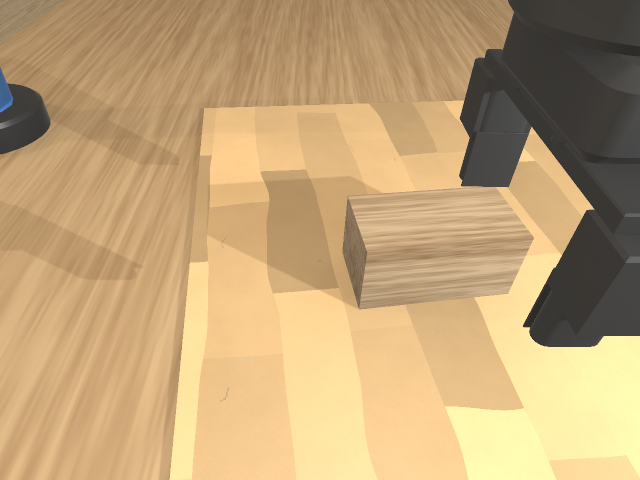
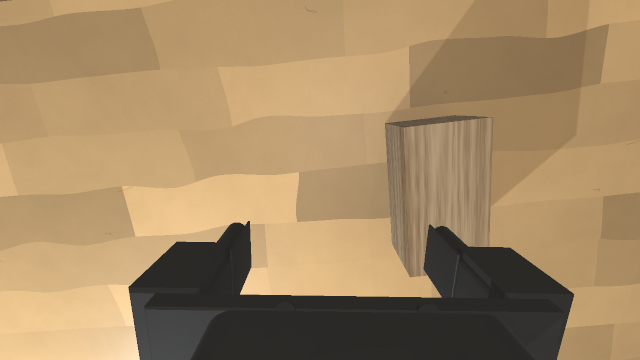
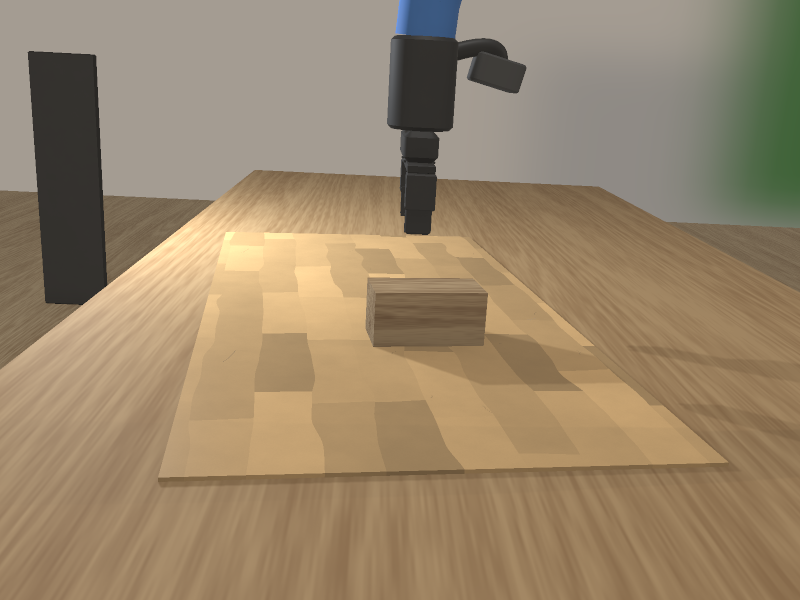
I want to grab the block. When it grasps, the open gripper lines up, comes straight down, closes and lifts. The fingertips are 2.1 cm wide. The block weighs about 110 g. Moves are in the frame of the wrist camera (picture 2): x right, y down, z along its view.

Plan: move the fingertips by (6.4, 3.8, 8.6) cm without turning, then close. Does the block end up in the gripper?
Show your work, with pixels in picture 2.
Open fingertips: (366, 269) and (470, 271)
Their height above the table: 0.6 cm
Way in: clear.
Between the pads: nothing. They close 0.7 cm to the side of it.
Answer: No.

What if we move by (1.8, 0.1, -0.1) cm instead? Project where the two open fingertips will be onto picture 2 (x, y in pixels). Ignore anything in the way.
(291, 246) and (467, 249)

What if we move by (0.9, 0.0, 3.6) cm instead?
(282, 229) and (418, 231)
